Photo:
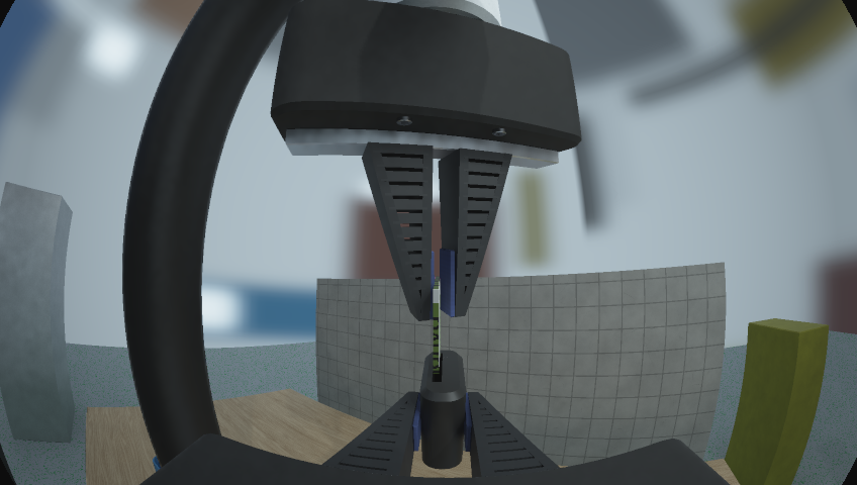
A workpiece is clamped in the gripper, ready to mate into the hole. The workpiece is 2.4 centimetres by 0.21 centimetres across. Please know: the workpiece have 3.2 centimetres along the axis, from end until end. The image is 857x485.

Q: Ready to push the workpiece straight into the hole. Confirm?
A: Yes. It's lined up and straight, so guide it straight in.
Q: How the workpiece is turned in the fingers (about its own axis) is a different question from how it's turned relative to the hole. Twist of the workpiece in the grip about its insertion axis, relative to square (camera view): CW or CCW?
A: CW
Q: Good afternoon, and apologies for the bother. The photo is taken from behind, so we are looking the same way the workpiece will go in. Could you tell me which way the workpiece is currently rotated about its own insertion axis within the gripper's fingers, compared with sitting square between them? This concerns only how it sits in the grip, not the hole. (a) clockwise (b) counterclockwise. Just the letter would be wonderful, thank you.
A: a
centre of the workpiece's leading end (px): (437, 359)
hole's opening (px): (437, 366)
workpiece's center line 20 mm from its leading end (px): (437, 312)
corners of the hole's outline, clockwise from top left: (434, 353), (442, 353), (441, 381), (431, 381)
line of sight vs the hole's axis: 63°
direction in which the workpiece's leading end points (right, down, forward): [0.01, 1.00, 0.07]
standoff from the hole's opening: 3.0 mm
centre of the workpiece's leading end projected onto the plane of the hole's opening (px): (437, 366)
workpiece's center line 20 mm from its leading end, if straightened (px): (436, 312)
